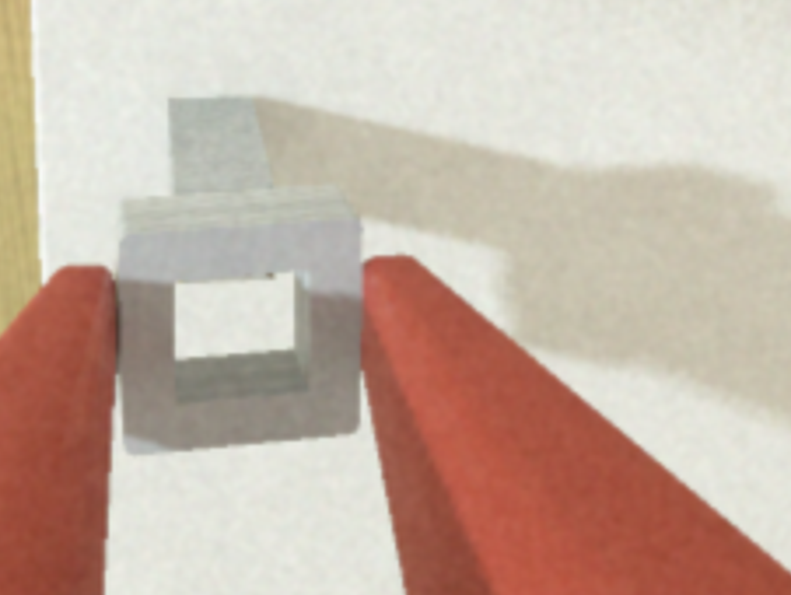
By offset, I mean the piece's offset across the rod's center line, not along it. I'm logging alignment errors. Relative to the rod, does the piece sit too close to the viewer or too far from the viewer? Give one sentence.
It sits too far from the viewer.
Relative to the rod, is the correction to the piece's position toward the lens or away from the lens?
Toward the lens
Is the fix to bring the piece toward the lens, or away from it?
Toward the lens, 3 mm.
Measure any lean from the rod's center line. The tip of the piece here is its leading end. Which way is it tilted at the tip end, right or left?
left
